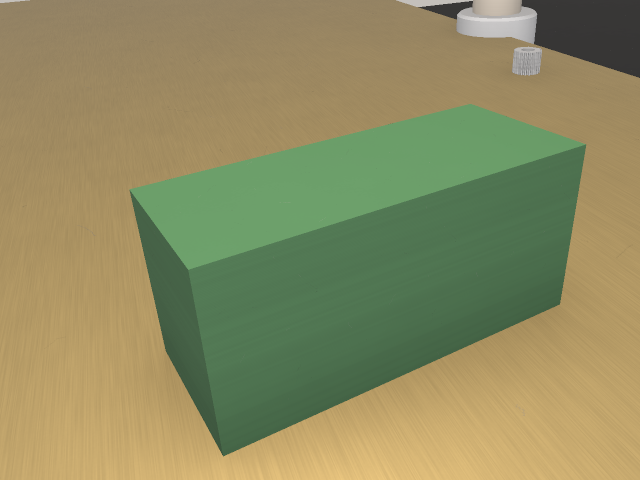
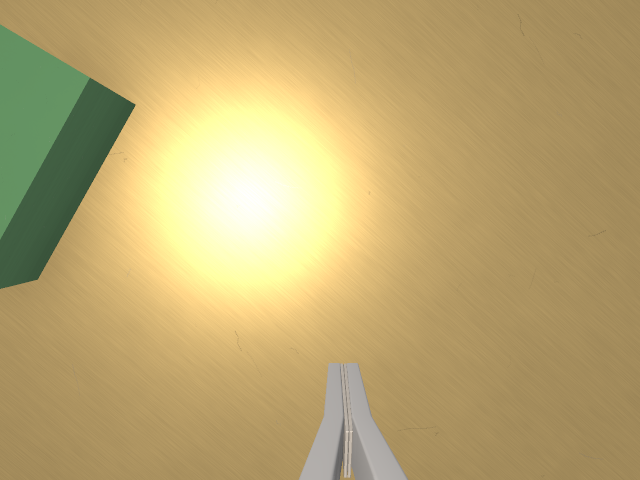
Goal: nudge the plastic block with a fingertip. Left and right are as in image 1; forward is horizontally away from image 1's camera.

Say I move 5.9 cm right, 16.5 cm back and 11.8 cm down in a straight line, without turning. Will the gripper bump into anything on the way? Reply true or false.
false
